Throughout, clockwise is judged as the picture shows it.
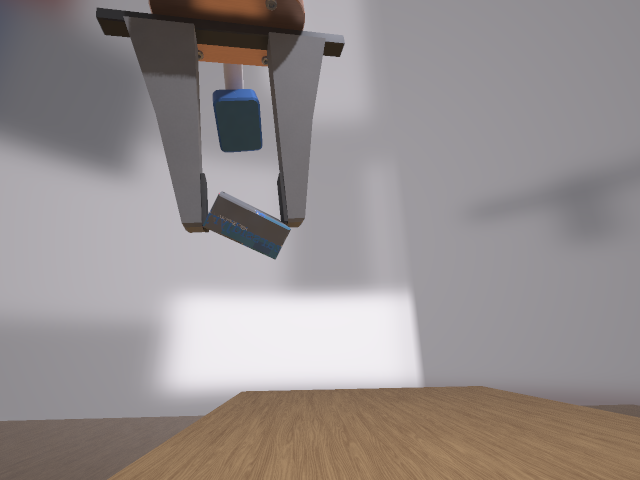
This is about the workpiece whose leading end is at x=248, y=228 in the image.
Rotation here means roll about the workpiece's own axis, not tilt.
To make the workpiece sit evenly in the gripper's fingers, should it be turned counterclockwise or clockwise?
counterclockwise
